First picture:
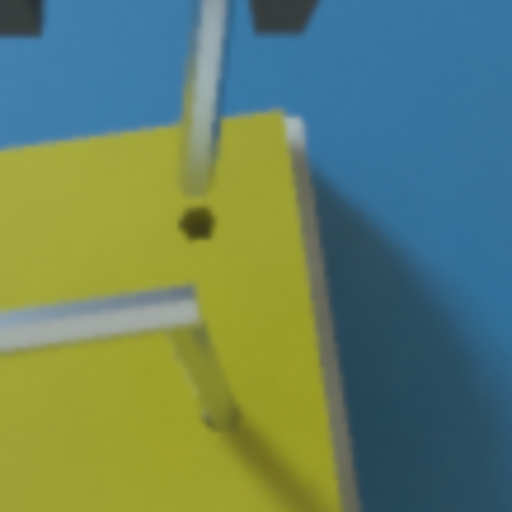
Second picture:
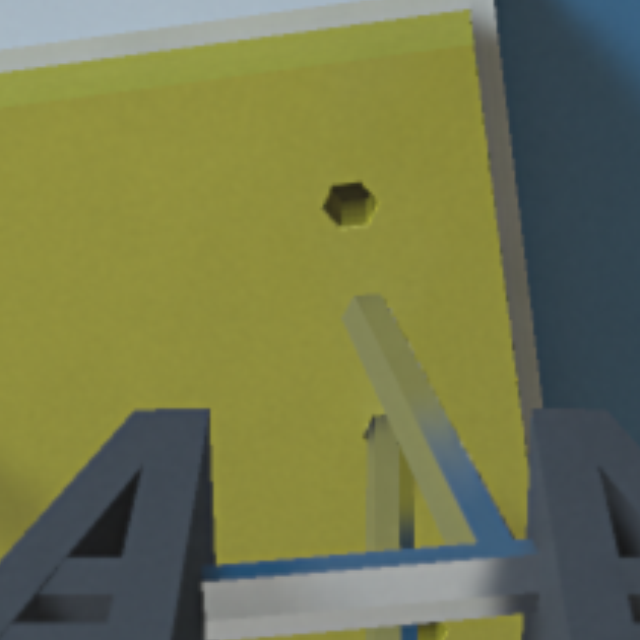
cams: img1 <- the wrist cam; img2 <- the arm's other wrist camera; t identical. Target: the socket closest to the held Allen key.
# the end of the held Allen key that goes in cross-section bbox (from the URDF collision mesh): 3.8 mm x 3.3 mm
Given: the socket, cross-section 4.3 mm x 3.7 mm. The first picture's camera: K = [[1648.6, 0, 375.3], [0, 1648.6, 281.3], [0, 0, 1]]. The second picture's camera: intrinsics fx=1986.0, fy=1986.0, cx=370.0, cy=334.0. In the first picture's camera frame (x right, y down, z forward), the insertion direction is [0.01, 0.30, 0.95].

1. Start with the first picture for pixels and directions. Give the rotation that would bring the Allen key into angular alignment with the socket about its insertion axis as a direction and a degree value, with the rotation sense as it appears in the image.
anticlockwise 8 deg

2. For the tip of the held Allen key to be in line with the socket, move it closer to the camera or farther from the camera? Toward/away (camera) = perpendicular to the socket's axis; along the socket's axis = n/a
Farther

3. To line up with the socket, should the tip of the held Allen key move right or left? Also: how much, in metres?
0.0009 m left

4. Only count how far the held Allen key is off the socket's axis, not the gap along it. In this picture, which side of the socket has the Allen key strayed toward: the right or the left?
It has strayed toward the right.

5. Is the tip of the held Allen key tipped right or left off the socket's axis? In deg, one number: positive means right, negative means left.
-13

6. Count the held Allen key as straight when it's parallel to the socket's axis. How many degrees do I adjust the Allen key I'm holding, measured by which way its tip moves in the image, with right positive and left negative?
13°

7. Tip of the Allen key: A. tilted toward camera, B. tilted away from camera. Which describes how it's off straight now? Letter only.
A

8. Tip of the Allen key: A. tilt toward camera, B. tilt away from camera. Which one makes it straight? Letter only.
B

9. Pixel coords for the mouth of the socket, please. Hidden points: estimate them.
(198, 223)

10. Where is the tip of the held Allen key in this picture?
(195, 185)

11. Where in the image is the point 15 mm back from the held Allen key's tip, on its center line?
(204, 96)

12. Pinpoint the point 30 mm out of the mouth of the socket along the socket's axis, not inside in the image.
(161, 113)

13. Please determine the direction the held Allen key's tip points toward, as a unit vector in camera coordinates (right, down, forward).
[-0.15, 0.50, 0.85]

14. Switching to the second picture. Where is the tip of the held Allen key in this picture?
(367, 315)

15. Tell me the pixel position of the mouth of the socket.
(350, 205)

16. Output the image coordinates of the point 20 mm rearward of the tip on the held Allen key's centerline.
(417, 416)

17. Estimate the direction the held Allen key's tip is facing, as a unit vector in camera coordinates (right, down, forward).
[-0.16, -0.32, 0.93]

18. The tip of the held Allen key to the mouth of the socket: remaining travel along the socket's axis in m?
0.0145 m

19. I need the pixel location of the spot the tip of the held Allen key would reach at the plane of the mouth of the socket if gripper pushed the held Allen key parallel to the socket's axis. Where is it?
(368, 218)

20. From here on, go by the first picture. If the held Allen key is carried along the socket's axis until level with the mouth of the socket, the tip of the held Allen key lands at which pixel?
(210, 233)

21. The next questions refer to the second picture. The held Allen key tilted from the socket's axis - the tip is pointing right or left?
Left
